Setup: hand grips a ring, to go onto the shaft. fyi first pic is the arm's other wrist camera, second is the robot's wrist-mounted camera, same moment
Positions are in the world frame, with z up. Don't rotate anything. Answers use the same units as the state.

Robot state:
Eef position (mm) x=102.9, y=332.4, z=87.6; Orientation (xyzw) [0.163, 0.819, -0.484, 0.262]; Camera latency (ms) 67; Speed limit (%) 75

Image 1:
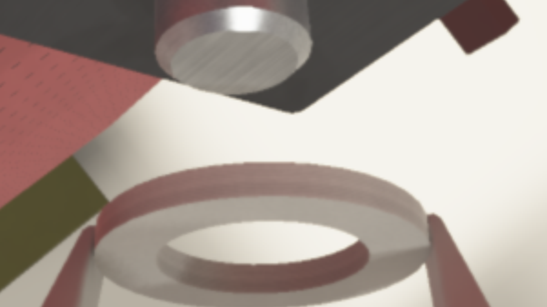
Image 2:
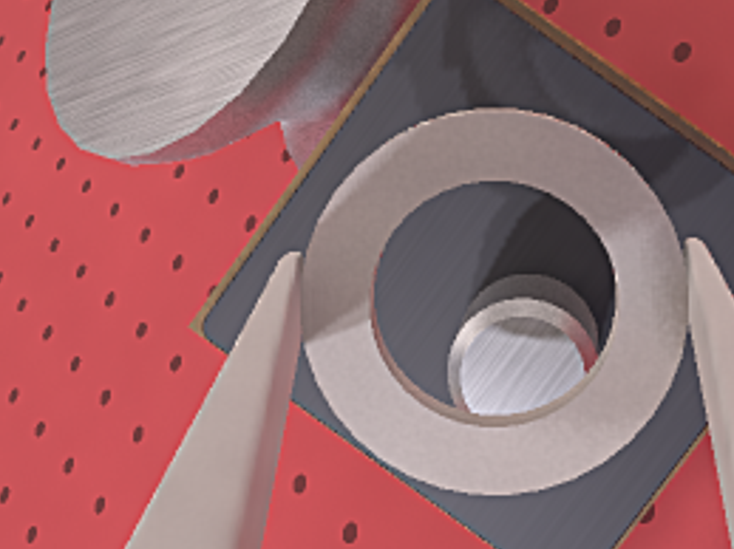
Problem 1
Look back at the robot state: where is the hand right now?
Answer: x=102.9, y=332.4, z=87.6
